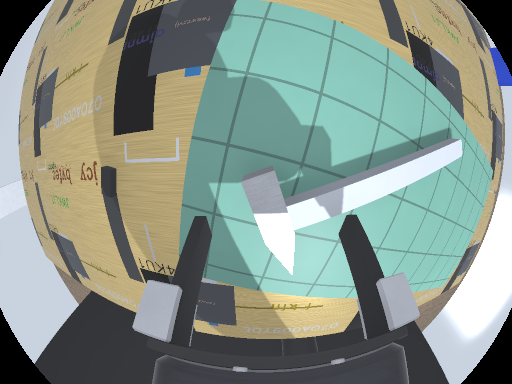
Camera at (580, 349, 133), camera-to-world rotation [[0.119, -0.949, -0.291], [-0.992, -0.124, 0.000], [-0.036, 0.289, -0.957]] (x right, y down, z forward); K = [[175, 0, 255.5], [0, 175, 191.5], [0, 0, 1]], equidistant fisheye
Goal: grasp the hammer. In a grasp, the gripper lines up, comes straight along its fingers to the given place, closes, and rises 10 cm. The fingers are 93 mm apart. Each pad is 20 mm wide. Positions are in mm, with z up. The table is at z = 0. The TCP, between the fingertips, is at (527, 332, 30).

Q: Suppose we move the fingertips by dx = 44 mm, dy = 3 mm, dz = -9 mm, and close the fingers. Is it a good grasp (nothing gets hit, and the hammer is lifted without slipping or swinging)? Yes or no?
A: No

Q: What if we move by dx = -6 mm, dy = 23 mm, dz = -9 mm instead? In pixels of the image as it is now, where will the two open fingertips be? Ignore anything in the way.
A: (184, 223) and (307, 224)
